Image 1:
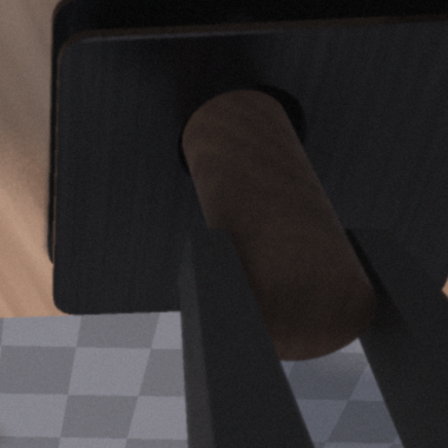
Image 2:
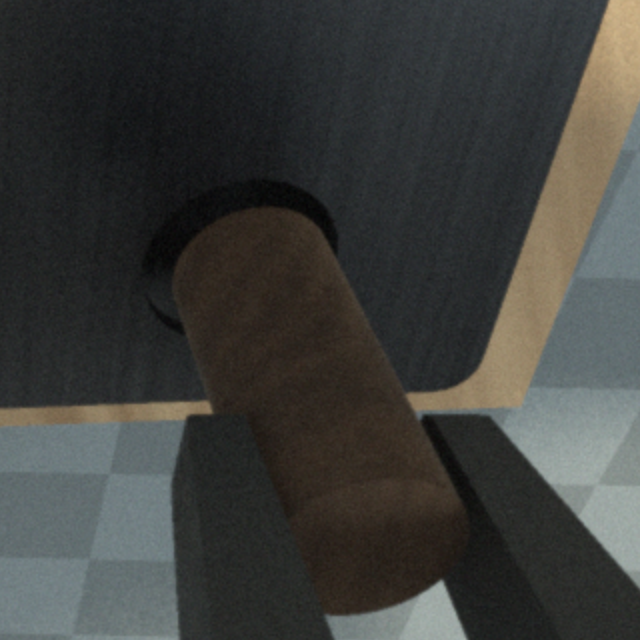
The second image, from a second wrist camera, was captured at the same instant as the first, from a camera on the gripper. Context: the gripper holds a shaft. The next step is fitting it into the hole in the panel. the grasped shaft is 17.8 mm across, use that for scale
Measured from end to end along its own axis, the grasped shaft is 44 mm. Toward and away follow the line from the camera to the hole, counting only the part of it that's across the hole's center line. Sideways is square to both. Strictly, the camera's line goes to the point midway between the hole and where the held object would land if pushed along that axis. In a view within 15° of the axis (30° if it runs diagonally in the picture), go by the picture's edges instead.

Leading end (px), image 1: [234, 134]
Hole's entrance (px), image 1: [241, 139]
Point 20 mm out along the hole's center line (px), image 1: [271, 211]
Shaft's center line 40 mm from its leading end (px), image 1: [299, 295]
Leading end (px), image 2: [250, 274]
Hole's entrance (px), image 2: [238, 264]
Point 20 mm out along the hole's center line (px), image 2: [281, 372]
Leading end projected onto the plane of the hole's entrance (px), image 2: [250, 273]
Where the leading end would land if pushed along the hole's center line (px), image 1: [234, 133]

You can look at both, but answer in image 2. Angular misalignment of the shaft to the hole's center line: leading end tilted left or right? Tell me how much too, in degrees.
0°
